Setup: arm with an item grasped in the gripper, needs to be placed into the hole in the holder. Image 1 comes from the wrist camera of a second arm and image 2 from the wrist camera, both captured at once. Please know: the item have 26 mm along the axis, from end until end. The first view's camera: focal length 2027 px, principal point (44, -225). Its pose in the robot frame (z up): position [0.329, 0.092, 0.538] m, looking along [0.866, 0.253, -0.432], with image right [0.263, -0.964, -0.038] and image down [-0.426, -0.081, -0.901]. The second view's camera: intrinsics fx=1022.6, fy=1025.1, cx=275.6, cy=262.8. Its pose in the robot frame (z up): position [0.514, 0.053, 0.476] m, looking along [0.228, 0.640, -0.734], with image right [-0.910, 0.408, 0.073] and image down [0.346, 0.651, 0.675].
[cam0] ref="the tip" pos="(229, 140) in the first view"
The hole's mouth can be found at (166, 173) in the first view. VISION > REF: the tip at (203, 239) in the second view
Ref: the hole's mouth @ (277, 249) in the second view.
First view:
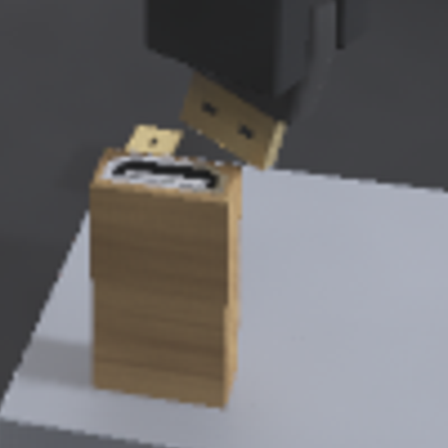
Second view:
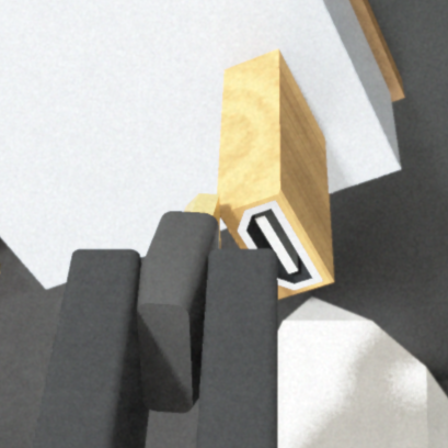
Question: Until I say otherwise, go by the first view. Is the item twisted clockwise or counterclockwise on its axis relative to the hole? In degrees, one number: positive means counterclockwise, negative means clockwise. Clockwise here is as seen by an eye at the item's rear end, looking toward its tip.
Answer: -24
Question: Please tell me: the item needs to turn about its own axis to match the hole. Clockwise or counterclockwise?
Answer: Counterclockwise
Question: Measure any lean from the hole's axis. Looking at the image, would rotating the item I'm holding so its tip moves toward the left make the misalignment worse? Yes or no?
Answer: Yes
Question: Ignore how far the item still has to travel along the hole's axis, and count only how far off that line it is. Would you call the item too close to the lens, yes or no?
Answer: No
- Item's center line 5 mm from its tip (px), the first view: (238, 110)
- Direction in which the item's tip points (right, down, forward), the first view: [-0.22, 0.89, 0.41]
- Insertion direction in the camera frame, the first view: [0.02, 0.93, 0.36]
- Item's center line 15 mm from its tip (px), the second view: (183, 302)
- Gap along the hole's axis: 1.6 mm
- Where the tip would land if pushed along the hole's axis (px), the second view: (204, 230)
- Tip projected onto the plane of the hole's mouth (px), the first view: (229, 151)
